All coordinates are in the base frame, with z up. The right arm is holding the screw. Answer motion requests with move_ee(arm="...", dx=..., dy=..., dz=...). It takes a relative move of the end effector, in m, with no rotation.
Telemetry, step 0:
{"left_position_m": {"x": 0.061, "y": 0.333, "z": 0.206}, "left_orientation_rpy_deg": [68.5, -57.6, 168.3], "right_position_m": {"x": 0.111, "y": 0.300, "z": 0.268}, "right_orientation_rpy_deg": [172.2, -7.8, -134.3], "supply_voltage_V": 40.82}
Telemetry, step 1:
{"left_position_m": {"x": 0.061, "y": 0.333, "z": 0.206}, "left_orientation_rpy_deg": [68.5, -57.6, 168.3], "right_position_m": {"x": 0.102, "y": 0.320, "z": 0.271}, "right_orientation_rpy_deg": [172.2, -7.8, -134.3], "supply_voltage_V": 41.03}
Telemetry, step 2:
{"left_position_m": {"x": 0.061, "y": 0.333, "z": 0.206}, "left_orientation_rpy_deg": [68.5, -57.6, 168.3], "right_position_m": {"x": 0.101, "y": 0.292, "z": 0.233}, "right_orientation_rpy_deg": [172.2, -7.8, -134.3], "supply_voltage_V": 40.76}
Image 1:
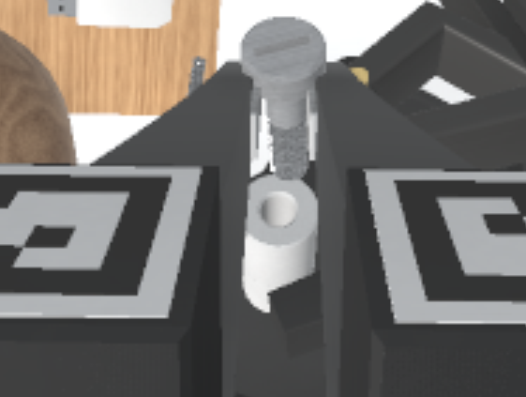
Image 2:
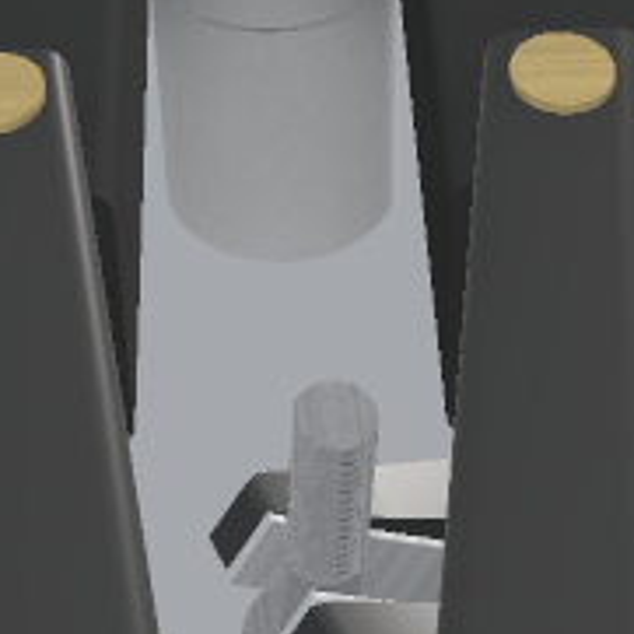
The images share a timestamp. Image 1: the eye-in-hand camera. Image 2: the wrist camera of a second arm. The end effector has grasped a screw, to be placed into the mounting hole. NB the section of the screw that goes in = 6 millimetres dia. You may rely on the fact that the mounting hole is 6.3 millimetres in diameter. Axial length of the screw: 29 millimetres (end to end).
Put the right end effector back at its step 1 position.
move_ee(arm="right", dx=0.001, dy=0.028, dz=0.038)
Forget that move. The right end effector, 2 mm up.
move_ee(arm="right", dx=0.000, dy=0.000, dz=0.002)
